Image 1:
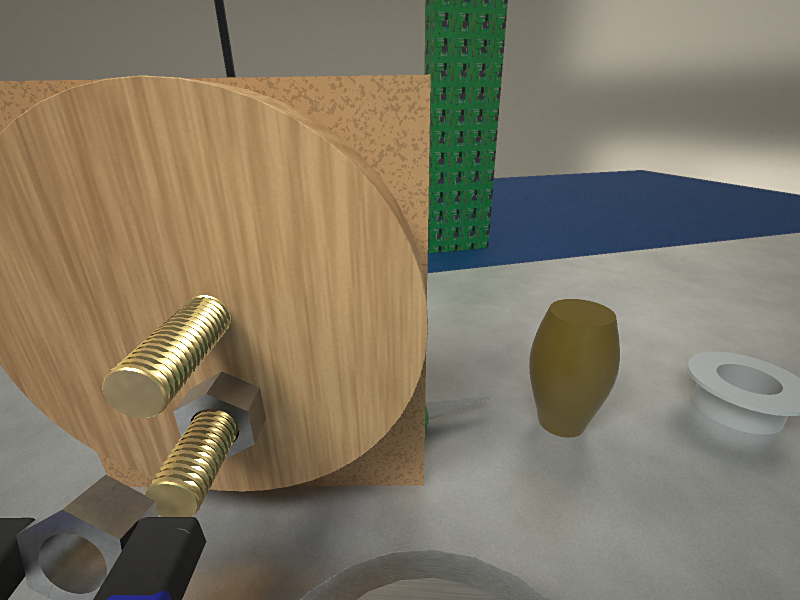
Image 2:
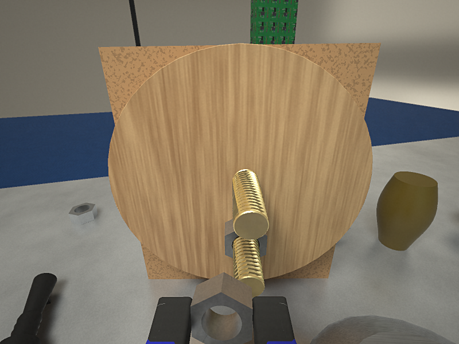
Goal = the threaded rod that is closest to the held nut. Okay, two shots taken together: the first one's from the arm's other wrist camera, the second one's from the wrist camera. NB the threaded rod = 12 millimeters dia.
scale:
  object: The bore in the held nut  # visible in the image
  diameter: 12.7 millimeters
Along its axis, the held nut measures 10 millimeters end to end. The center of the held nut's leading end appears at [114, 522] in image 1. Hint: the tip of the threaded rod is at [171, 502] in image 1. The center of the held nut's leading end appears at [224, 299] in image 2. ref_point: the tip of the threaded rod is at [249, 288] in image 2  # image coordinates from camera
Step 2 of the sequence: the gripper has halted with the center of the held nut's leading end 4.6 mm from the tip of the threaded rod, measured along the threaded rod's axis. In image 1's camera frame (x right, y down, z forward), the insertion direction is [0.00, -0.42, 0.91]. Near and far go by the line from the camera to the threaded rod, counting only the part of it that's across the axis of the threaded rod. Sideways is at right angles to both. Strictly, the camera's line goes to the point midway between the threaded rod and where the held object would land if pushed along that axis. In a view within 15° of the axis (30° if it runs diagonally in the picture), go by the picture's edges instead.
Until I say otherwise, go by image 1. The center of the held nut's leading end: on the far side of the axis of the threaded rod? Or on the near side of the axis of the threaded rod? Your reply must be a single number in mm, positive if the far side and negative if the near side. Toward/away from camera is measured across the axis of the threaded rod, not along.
6
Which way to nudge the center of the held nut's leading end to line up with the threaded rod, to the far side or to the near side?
near side
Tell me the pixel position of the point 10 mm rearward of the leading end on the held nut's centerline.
[73, 563]
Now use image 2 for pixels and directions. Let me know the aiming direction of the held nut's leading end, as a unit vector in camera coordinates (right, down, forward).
[0.06, -0.20, 0.98]
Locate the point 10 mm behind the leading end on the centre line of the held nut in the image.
[221, 322]
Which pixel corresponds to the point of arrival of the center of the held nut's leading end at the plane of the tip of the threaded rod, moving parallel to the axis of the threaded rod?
[224, 288]
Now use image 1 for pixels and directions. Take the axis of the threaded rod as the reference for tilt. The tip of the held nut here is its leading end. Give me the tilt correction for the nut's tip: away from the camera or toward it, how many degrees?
Toward the camera, 9°
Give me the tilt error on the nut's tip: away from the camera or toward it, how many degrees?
Away from the camera, 9°
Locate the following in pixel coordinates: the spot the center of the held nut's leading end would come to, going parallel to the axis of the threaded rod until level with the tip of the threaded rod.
[128, 503]
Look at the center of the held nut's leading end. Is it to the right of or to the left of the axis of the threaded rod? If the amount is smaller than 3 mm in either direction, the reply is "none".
left
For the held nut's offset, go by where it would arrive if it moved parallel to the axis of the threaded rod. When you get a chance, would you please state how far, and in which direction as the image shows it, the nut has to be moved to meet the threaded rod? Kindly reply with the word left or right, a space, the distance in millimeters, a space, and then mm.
right 7 mm
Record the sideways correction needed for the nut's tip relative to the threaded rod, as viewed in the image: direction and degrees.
Left, 10°
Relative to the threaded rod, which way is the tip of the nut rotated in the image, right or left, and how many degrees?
Right, 10 degrees
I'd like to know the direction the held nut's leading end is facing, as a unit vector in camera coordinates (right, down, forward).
[0.06, -0.20, 0.98]
